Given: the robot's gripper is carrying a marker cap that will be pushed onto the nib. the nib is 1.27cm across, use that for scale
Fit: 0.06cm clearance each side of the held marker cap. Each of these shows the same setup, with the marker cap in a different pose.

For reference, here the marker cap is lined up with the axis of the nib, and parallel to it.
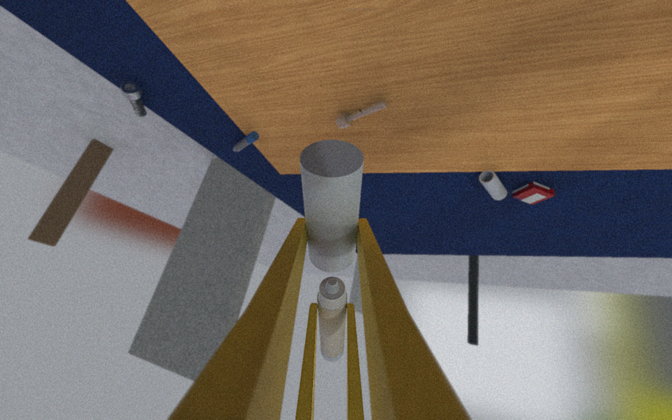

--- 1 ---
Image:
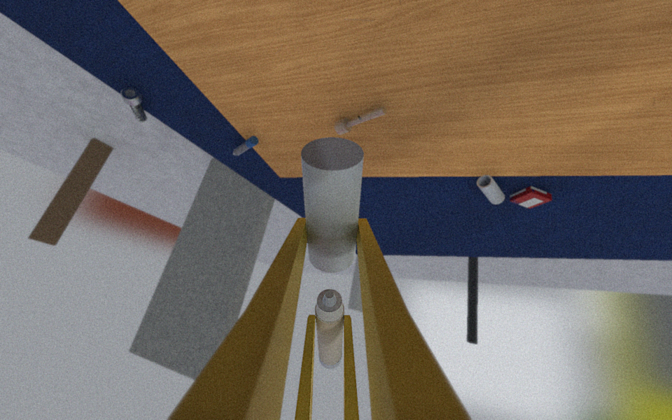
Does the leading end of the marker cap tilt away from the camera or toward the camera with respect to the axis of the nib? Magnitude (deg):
toward, 3.8°
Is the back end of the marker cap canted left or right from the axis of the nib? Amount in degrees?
right, 0.4°
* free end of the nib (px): [329, 294]
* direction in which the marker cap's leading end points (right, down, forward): [-0.02, 0.75, 0.66]

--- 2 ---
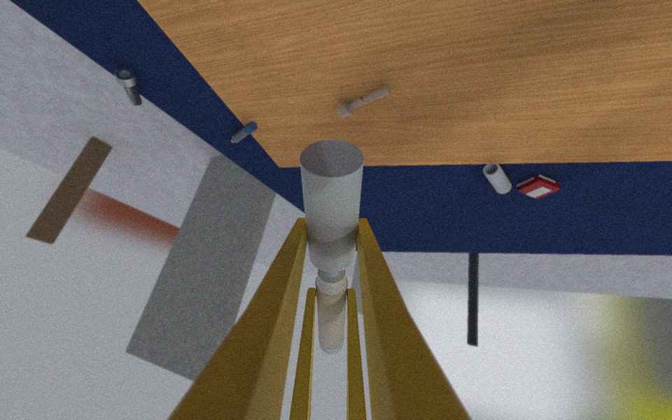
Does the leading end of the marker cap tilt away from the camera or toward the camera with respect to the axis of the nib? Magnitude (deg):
away, 0.1°
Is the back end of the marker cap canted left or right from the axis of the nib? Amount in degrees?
left, 0.3°
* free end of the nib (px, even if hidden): [331, 263]
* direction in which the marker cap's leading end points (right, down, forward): [-0.01, 0.71, 0.71]

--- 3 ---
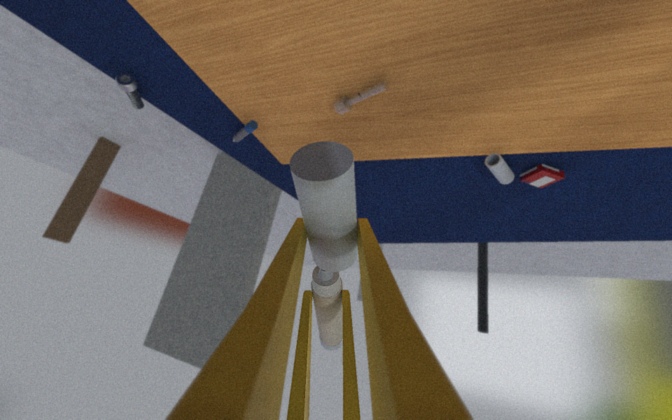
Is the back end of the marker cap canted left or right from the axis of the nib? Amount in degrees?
left, 3.2°
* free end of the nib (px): [325, 267]
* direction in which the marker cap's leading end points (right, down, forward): [0.08, 0.68, 0.73]

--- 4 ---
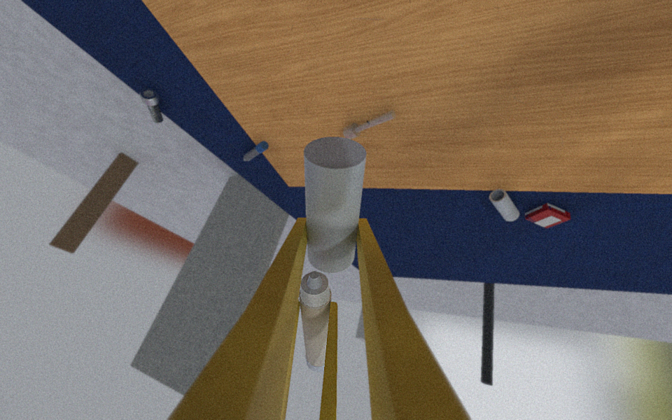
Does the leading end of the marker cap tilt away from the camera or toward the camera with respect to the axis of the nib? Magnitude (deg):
away, 0.1°
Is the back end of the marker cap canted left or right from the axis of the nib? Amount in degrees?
right, 1.3°
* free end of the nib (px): [314, 274]
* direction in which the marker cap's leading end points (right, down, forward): [-0.04, 0.76, 0.65]

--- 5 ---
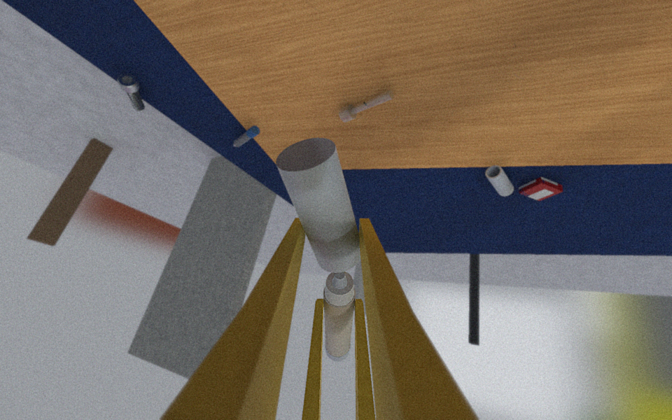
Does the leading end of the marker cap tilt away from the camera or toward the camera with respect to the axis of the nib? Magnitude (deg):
toward, 4.6°
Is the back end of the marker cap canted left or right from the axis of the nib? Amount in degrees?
left, 13.9°
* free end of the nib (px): [339, 275]
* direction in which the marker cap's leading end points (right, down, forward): [0.22, 0.75, 0.63]

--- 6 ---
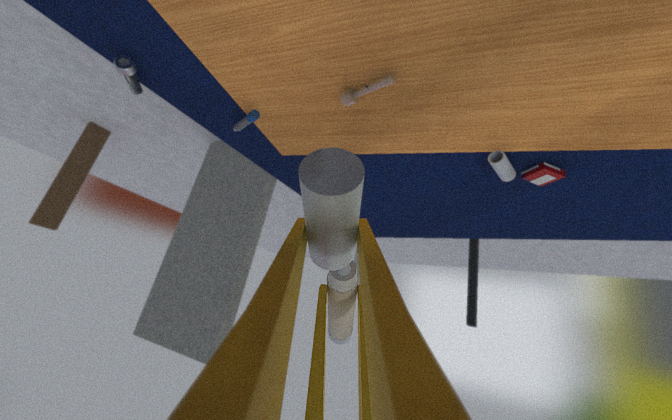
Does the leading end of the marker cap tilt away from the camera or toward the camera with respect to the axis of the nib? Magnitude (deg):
away, 5.6°
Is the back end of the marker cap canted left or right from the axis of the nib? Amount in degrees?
right, 0.2°
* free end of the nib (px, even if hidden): [343, 261]
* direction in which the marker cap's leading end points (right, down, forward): [-0.01, 0.59, 0.80]
